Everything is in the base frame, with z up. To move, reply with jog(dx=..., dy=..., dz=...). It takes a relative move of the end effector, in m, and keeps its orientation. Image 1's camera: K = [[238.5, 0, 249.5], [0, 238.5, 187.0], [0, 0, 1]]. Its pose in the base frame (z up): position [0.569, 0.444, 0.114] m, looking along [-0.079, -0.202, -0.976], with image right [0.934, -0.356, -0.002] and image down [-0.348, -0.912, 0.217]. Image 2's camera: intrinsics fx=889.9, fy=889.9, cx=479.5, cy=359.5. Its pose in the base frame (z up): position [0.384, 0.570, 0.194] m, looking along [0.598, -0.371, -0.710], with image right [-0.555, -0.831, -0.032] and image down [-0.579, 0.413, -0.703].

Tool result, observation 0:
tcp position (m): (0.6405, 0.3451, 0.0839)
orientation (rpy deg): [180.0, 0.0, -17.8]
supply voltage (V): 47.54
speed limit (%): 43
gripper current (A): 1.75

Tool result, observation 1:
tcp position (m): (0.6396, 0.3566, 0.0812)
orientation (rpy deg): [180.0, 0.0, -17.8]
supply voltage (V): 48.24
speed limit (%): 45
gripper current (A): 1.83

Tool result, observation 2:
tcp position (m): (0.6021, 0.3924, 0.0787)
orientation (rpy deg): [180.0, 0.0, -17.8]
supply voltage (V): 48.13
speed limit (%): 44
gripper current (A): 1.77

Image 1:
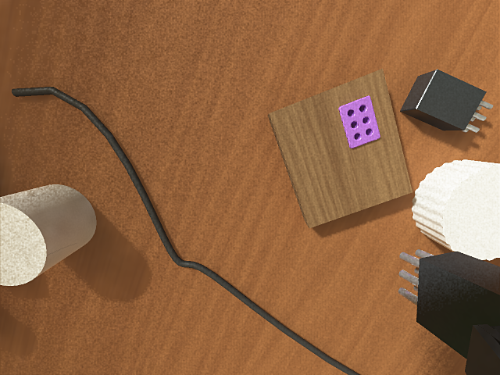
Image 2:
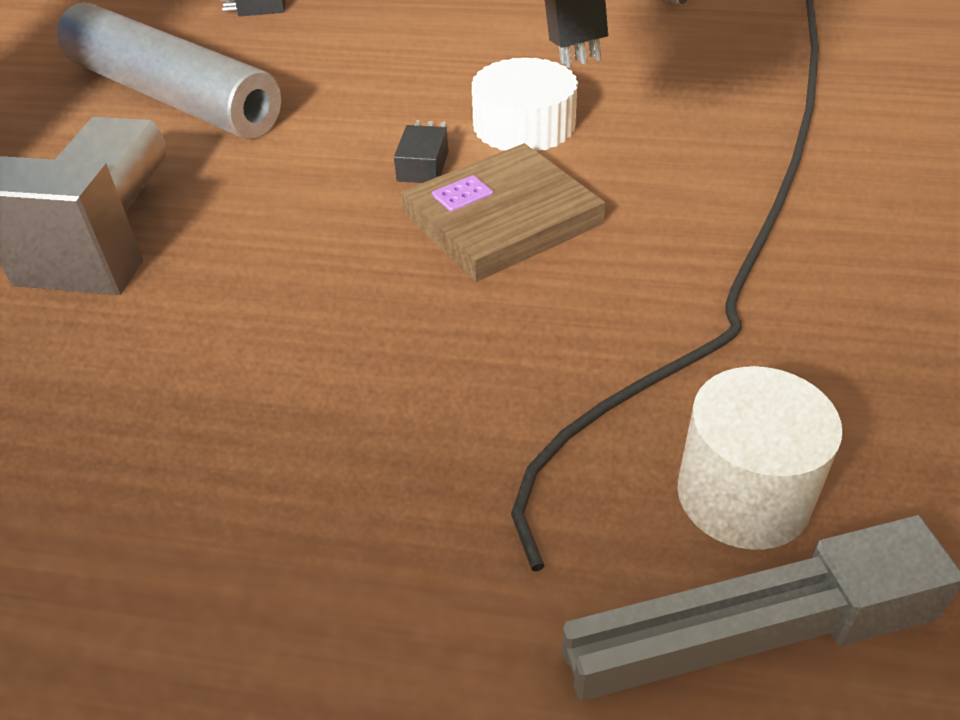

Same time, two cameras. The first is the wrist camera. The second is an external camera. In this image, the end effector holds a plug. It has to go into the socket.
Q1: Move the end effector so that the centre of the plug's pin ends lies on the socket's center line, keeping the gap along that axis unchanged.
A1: jog(dx=0.0172, dy=0.0375, dz=0.0000)
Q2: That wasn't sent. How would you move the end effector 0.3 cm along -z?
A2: jog(dx=0.0000, dy=0.0000, dz=-0.0030)
